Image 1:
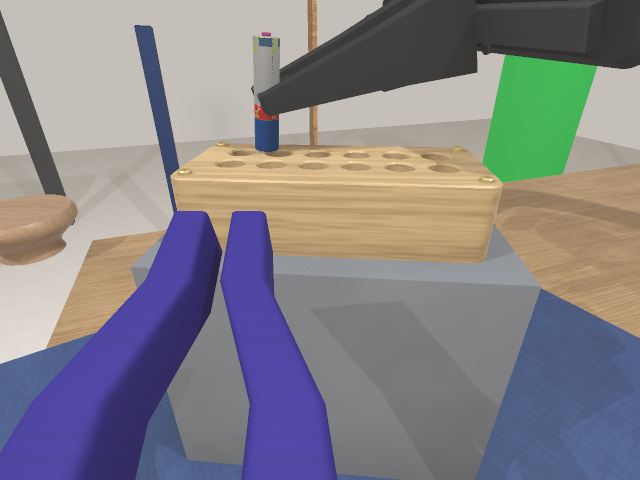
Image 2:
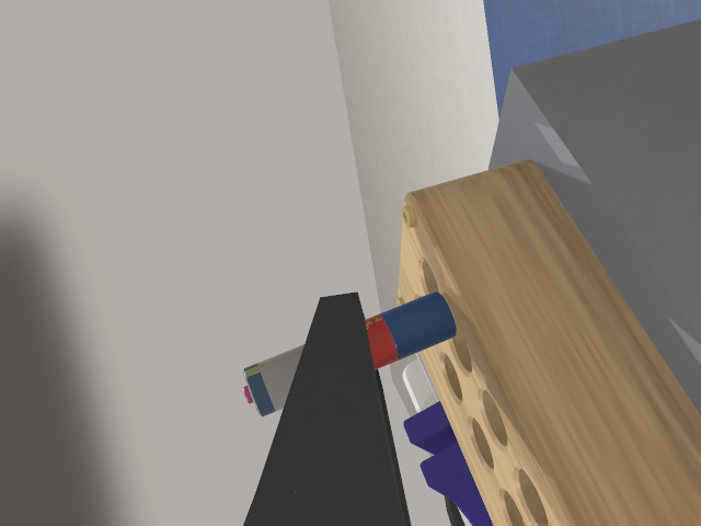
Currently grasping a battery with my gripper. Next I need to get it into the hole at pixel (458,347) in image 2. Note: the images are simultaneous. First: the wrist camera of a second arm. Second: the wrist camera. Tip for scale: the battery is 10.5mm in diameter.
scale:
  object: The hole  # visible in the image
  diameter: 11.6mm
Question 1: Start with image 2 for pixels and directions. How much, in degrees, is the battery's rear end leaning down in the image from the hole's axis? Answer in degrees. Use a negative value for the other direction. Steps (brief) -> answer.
Tip at (446, 313)
30 mm back along its center line: (315, 367)
If it were straight, that would be at (311, 355)
The difference has a component of 12.1 px down in the image
At about 4.88 px/mm, that's 12.1 / 4.88 = 2.5 mm
Its rear end leans asin(2.5 / 30) = 5° that way, so its tip points up in the image
So: 5
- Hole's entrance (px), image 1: (279, 152)
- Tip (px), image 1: (267, 148)
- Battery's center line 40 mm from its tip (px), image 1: (266, 47)
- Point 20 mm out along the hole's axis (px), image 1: (277, 104)
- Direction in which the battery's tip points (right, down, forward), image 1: [-0.07, 0.86, 0.51]
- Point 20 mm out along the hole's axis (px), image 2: (370, 376)
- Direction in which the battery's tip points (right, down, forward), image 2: [0.92, -0.36, 0.15]
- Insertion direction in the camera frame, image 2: [0.95, -0.28, 0.14]
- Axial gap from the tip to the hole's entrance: 0.5 mm
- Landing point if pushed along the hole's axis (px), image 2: (448, 312)
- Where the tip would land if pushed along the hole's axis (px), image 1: (267, 150)
